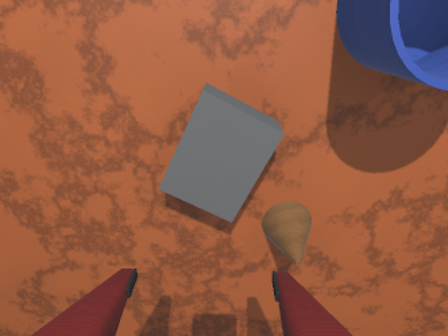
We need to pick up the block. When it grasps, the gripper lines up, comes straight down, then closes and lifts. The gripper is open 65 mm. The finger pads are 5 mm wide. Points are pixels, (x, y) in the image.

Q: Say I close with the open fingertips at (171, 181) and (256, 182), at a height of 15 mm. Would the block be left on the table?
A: Yes.
